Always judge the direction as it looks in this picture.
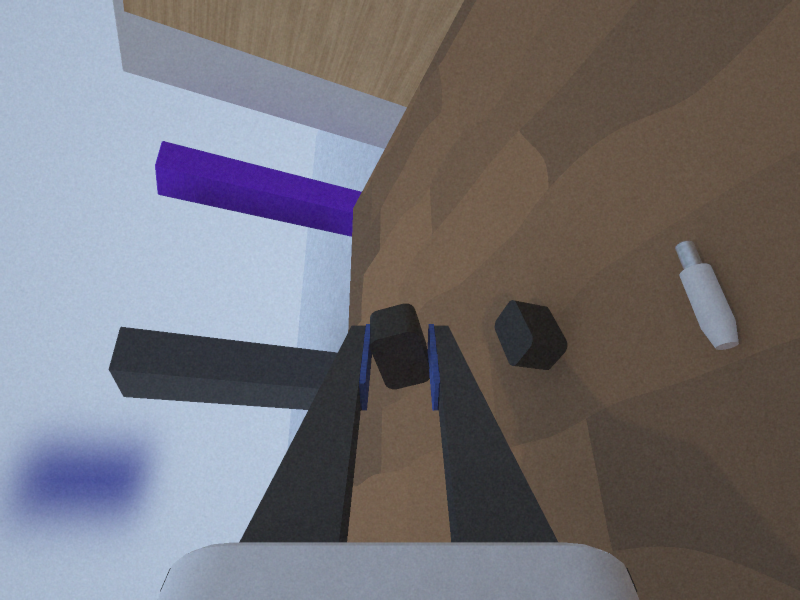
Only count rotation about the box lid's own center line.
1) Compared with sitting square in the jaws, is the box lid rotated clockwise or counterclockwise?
counterclockwise
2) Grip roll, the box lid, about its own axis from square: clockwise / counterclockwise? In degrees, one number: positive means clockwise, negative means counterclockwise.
-16
